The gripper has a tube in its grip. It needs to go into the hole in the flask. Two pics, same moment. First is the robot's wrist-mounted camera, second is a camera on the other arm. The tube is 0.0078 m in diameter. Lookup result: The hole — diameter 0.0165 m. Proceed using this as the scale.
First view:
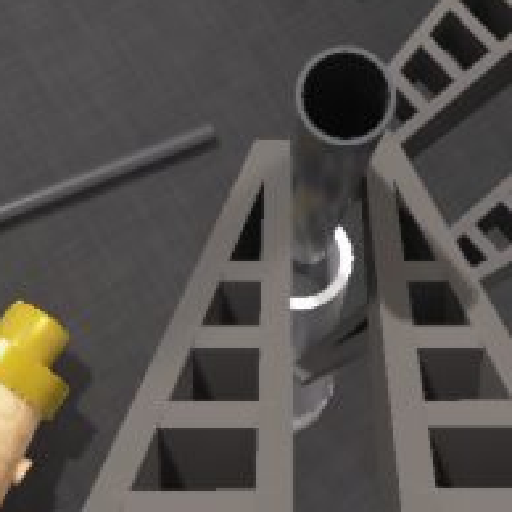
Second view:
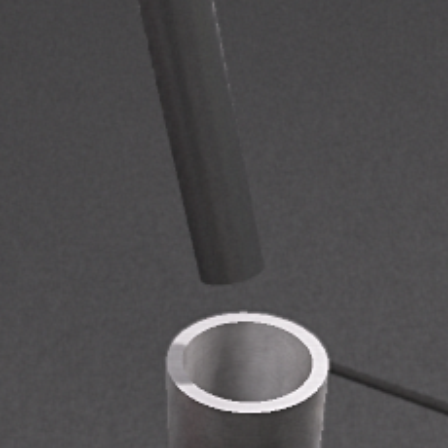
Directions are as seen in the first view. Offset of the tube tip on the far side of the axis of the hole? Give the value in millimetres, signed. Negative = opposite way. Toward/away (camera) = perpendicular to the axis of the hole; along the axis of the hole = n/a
-2.0

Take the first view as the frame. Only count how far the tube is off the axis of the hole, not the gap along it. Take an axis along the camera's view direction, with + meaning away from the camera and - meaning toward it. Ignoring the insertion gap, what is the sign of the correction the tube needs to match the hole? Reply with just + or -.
+

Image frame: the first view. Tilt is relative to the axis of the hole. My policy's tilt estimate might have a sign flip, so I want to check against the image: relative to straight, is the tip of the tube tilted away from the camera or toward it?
The tip is tilted away from the camera.

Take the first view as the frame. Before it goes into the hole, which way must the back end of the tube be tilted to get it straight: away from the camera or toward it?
The back end must be tilted 18° away from the camera.
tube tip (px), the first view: [307, 242]
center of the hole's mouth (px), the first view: [298, 257]
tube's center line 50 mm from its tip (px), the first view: [314, 216]
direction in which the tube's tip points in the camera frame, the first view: [-0.04, 0.22, 0.97]
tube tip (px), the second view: [232, 272]
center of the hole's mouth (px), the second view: [247, 359]
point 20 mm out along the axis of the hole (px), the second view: [253, 221]
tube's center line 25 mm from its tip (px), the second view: [187, 56]
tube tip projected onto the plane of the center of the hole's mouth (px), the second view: [230, 356]
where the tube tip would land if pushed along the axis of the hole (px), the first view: [303, 267]

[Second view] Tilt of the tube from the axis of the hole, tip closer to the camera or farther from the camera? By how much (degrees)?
closer, 13 degrees

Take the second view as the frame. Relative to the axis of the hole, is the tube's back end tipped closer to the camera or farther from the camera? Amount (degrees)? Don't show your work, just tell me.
farther, 13 degrees

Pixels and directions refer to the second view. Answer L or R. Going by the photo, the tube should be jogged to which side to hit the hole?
R

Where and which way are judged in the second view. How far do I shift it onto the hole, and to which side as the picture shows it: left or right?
2.2 mm to the right
